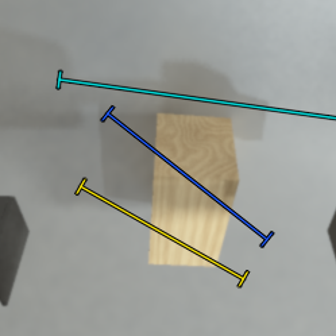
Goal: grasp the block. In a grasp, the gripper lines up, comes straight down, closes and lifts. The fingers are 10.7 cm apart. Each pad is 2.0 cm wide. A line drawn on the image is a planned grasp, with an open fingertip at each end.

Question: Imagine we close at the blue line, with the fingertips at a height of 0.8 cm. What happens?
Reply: It's held firmly, and lifts cleanly.
